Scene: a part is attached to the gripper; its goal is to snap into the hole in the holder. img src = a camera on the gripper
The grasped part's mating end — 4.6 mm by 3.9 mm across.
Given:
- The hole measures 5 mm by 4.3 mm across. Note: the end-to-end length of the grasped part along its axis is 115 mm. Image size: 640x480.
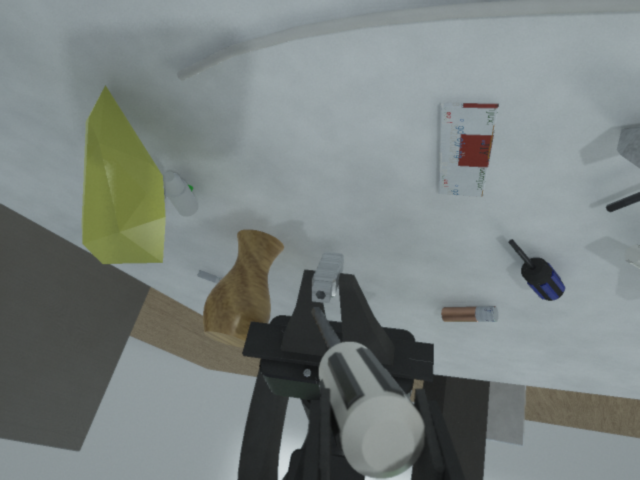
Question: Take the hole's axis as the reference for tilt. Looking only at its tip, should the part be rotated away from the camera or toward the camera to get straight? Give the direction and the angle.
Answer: Toward the camera, 24°
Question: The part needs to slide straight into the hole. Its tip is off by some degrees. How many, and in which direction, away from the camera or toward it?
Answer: 24 degrees, away from the camera.
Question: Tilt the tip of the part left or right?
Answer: Right
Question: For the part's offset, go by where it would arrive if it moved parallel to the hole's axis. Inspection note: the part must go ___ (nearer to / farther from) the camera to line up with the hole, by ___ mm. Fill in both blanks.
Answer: Nearer to, 1.7 mm
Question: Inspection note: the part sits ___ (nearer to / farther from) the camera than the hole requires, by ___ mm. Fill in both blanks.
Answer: Farther from, 1.7 mm
